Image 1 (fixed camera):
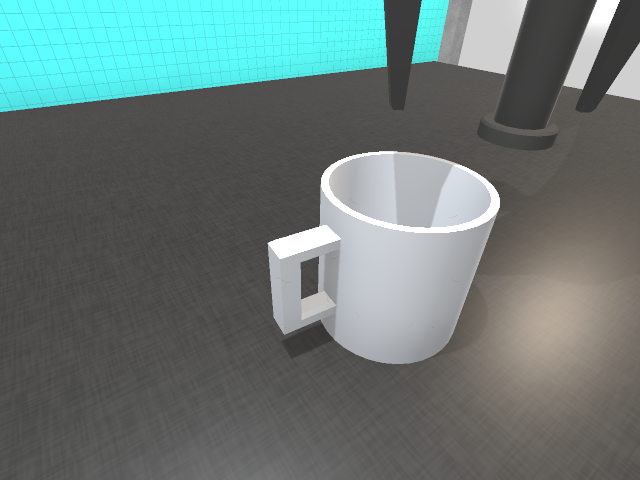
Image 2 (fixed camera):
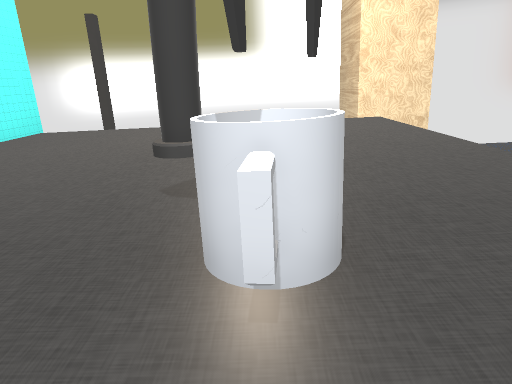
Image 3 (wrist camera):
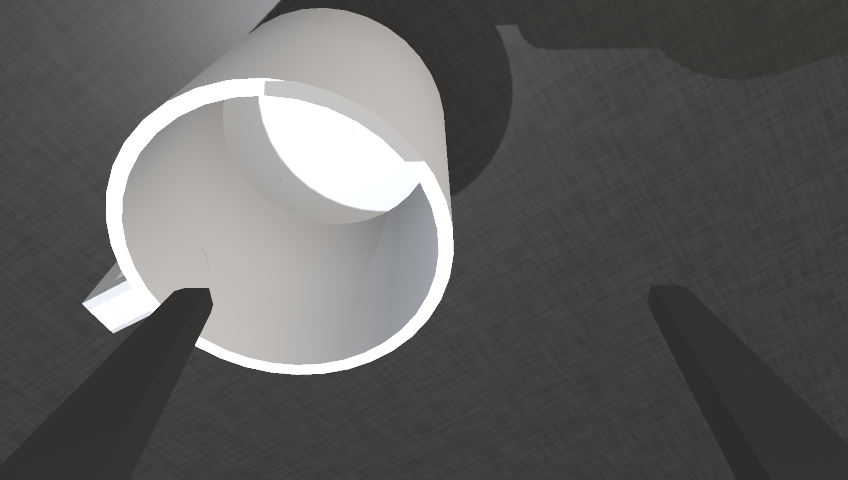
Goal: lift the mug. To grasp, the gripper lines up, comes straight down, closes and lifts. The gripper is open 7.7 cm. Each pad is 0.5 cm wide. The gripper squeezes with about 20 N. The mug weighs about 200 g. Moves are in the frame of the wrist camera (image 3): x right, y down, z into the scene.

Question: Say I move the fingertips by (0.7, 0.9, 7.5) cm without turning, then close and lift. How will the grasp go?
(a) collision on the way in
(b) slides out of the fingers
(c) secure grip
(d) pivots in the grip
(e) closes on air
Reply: a
